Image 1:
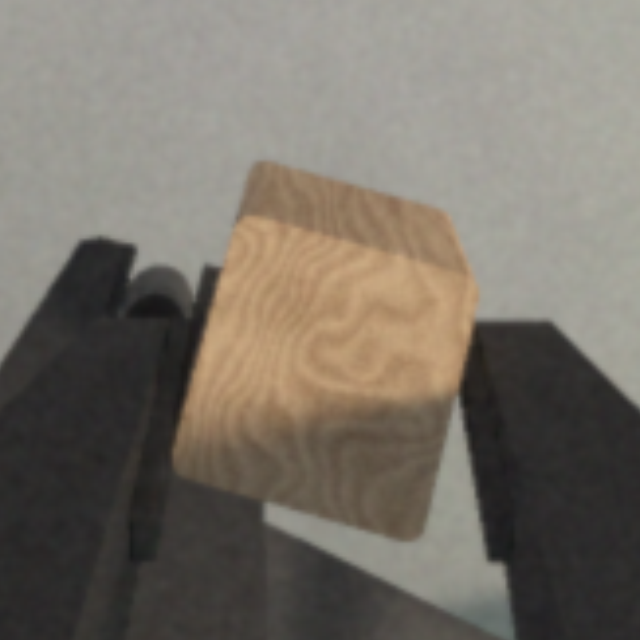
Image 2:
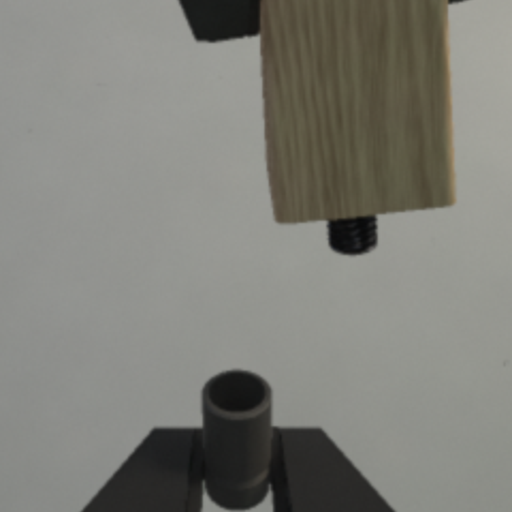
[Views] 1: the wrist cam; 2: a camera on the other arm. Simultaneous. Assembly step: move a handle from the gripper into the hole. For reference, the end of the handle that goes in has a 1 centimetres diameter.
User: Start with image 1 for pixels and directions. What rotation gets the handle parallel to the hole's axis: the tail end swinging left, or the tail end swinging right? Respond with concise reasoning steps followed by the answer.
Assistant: Tip at [326, 274]
50 mm back along its center line: [327, 350]
If it were straight, that would be at [380, 351]
The difference has a component of 52.7 px left
At about 8.94 px/mm, that's 52.7 / 8.94 = 5.9 mm
Its tail end leans asin(5.9 / 50) = 7° that way, so its tip points right
Answer: right
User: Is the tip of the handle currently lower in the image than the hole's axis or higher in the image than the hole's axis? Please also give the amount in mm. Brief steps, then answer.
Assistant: Tip at [326, 274], hole at [154, 325]
Gap along the axis ≈ 21.0 mm
Pushed straight in, it lands at [311, 254]
Its miss has a component of 67.7 px up in the image
Scale that way ≈ 6.01 px/mm
Offset = 67.7 / 6.01 = 11.3 mm
Answer: higher, 11.3 mm
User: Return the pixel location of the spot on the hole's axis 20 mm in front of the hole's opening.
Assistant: [148, 353]
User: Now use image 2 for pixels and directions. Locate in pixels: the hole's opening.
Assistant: [236, 391]
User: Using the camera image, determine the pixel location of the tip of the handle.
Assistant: [352, 244]
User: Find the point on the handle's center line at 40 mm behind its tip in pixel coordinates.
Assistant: [343, 41]
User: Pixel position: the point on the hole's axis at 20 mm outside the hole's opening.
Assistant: [236, 297]
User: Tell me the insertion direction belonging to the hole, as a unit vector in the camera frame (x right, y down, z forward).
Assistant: [0.01, 0.93, 0.36]
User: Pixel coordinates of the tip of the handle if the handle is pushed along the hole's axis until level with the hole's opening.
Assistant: [345, 332]
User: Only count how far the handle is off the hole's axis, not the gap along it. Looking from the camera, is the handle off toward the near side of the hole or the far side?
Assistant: Far side
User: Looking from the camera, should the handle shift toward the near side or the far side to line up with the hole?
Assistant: Near side
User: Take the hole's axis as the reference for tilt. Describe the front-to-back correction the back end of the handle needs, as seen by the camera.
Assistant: Leaning away from the camera
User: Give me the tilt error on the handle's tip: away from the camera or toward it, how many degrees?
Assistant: Away from the camera, 2°
